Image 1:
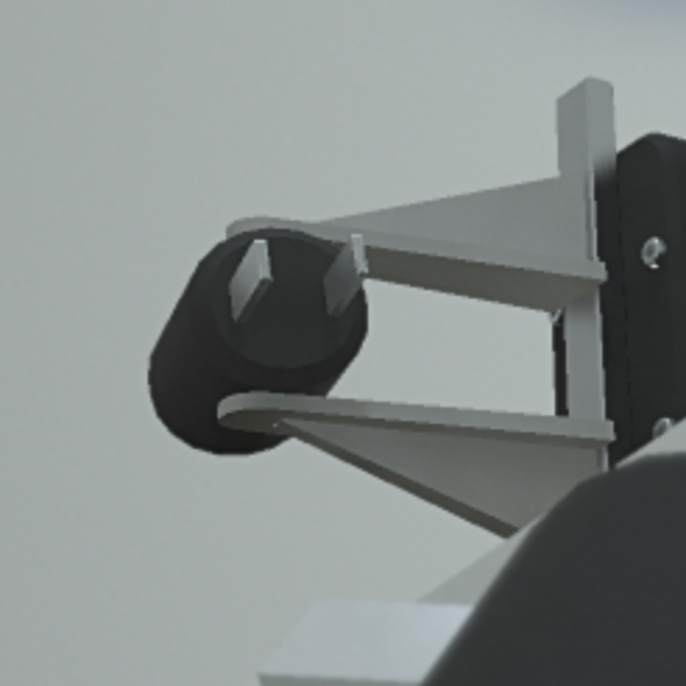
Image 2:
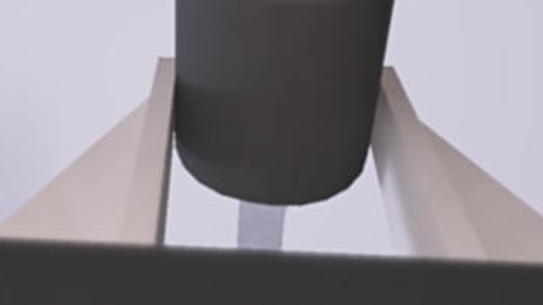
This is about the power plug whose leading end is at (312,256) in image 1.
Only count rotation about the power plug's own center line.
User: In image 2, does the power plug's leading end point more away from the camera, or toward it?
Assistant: Away

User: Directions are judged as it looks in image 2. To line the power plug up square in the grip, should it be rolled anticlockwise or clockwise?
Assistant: Anticlockwise

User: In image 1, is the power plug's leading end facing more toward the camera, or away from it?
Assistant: Toward

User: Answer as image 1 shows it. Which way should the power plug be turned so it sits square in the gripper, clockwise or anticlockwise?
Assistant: Clockwise

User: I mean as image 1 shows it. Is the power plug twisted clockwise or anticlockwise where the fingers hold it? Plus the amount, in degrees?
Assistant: Anticlockwise, 8°
